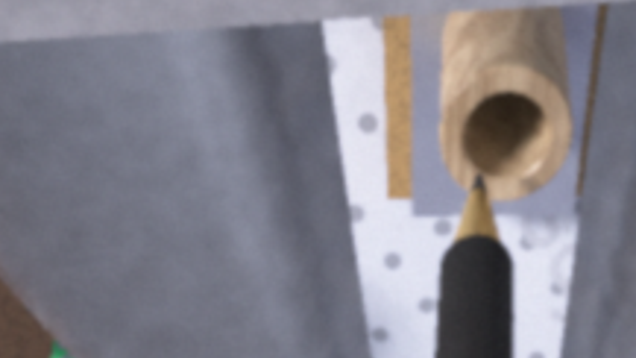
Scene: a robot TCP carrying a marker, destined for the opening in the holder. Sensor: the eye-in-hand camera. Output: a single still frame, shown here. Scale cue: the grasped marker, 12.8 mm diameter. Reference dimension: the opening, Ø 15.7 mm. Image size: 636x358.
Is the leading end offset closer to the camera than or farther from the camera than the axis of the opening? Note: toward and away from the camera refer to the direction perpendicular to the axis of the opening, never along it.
Farther
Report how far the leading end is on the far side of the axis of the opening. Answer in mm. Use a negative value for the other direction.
+3.4
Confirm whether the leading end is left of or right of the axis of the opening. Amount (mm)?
5.1 mm left
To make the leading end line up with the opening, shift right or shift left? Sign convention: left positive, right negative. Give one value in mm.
-5.1
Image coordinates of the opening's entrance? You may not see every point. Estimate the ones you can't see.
(506, 137)
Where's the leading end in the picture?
(478, 176)
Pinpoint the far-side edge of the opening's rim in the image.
(506, 179)
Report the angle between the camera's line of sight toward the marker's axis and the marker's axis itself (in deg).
29
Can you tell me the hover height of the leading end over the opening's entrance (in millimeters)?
6.2
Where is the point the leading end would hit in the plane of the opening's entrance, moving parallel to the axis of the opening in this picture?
(478, 158)
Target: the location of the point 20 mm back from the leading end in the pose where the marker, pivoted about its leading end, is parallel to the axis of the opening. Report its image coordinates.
(479, 239)
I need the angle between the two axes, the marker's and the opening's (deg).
1
